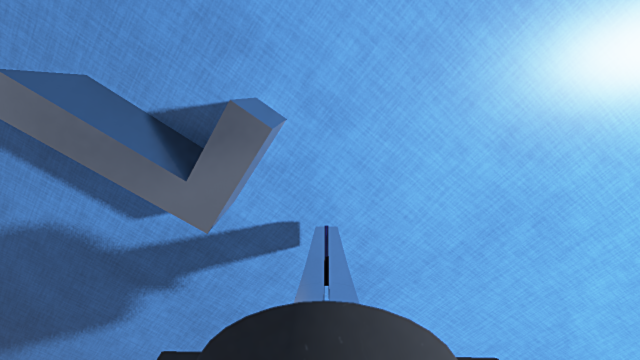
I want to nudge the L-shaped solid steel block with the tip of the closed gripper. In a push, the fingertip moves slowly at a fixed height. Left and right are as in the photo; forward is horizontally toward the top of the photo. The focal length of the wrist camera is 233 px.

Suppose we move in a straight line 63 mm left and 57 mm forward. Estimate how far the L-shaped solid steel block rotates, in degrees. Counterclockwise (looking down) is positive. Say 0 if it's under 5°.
18
